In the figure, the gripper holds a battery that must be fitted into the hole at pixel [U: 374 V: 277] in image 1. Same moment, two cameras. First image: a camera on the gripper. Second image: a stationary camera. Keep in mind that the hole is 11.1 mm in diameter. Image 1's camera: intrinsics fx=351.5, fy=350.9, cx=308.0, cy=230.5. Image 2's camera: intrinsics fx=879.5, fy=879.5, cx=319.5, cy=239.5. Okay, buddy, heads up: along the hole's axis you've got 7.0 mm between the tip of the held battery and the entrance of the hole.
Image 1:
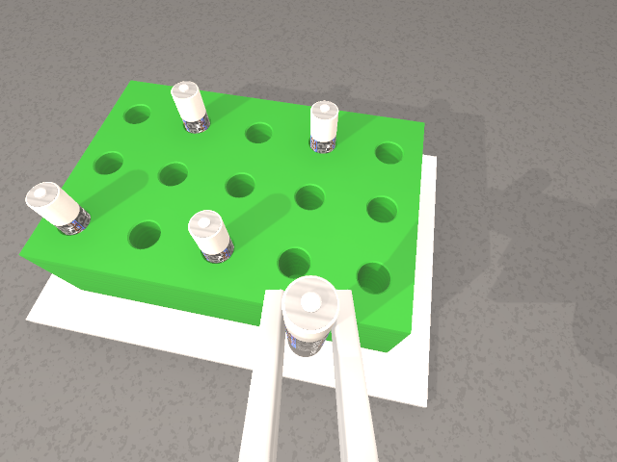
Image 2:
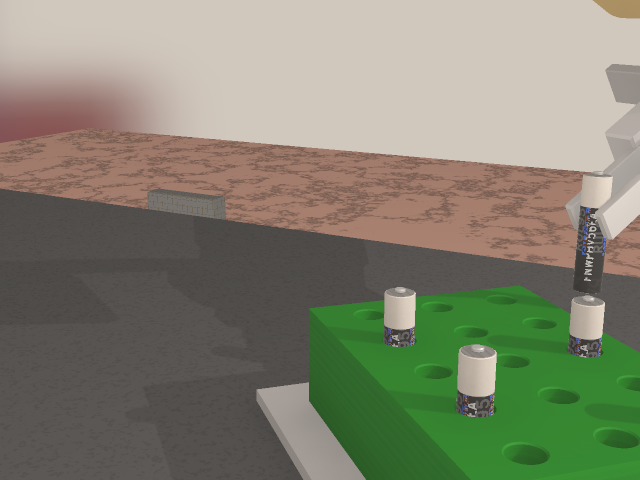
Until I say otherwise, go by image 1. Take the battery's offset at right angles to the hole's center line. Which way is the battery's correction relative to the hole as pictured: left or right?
Right

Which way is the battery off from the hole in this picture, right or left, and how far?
Left, 14.7 mm

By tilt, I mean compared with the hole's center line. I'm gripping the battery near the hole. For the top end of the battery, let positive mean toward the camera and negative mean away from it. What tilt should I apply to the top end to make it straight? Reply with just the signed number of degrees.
-2

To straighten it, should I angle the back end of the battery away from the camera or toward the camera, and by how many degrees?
Away from the camera, 2 degrees

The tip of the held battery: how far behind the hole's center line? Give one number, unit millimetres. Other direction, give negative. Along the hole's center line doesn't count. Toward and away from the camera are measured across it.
-27.8

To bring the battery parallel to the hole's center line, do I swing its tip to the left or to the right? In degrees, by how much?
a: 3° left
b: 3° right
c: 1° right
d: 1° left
b

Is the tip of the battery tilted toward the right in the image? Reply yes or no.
no
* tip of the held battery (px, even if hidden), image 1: (305, 338)
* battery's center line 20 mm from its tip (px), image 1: (307, 326)
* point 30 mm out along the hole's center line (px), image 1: (393, 237)
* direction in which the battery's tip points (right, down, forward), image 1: [-0.03, 0.42, 0.91]
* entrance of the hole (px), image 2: (501, 299)
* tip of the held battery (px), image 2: (586, 290)
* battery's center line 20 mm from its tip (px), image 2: (591, 238)
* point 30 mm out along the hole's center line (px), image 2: (505, 225)
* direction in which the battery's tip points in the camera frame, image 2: [-0.03, 0.98, 0.21]
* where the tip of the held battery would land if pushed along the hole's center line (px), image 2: (585, 307)
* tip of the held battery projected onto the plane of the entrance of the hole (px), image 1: (305, 342)

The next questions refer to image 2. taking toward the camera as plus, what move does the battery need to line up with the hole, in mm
-1.3 mm

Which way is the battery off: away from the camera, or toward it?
toward

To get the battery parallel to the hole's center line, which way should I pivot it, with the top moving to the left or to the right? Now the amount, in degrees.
1° left
